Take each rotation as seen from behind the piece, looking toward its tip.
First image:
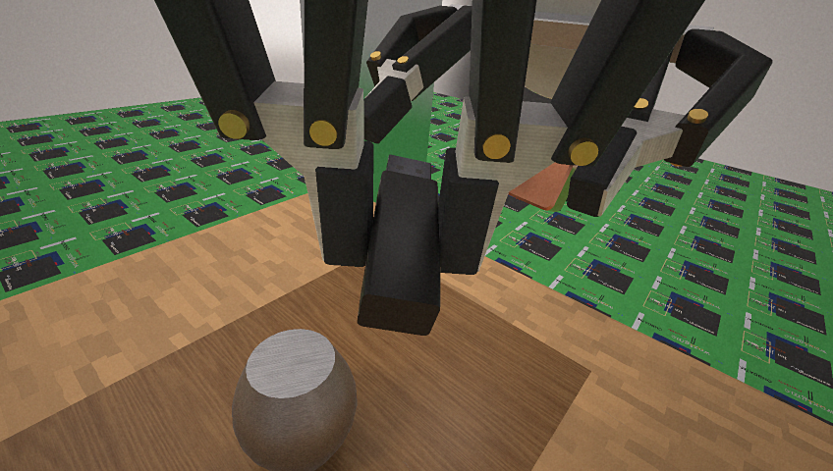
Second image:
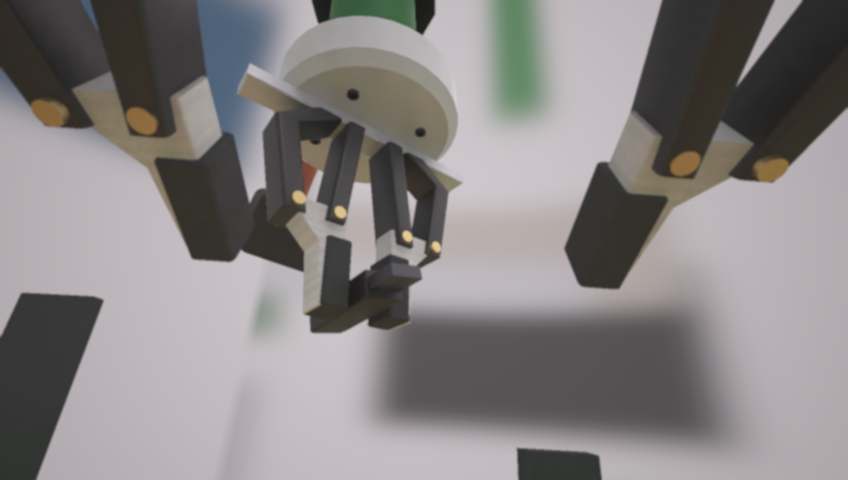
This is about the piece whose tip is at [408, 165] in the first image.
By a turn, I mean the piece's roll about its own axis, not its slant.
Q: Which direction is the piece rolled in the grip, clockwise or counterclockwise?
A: Clockwise
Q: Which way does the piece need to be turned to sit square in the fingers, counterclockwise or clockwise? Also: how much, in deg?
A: Counterclockwise, 9°
